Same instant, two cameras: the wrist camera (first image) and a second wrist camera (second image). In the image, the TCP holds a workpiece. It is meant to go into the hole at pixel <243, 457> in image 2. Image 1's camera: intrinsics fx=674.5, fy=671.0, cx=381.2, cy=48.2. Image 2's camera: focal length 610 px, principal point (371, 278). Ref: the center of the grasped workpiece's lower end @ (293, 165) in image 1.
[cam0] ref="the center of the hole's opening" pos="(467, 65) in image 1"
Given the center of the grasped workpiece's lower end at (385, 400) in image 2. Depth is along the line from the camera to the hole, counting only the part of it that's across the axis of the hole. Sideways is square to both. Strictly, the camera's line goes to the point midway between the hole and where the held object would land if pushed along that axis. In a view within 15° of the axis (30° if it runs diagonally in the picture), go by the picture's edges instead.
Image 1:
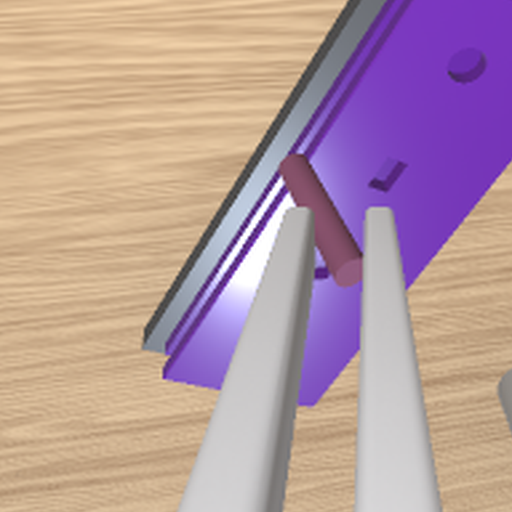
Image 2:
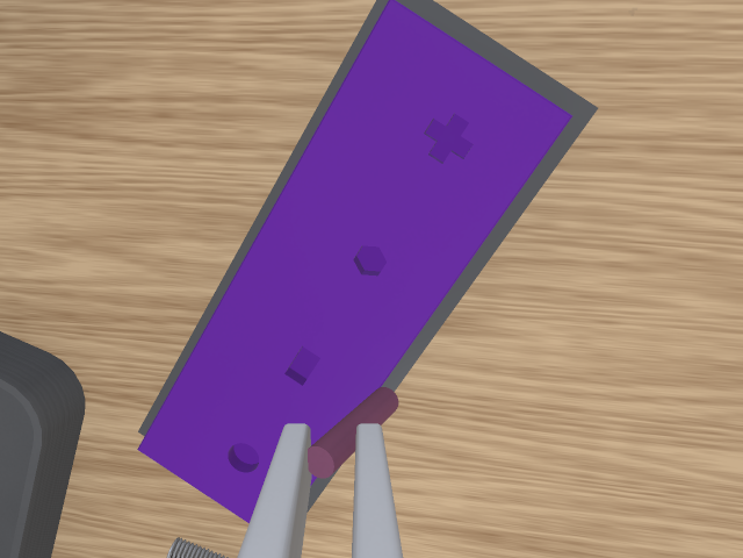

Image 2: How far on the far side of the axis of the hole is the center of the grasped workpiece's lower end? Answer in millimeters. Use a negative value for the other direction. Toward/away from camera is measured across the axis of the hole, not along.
-35
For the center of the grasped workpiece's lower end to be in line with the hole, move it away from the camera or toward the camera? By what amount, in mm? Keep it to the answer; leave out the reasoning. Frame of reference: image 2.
Away, 35 mm
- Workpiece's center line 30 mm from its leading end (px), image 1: (349, 268)
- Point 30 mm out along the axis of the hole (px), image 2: (189, 534)
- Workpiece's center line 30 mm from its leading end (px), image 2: (321, 459)
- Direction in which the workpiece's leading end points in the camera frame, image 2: [0.43, -0.21, 0.88]
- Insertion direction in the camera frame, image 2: [0.18, -0.26, 0.95]
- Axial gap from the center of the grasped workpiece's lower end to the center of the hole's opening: 1 mm
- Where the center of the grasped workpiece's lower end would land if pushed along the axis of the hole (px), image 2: (386, 398)
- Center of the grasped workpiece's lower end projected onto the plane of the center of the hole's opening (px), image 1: (293, 162)
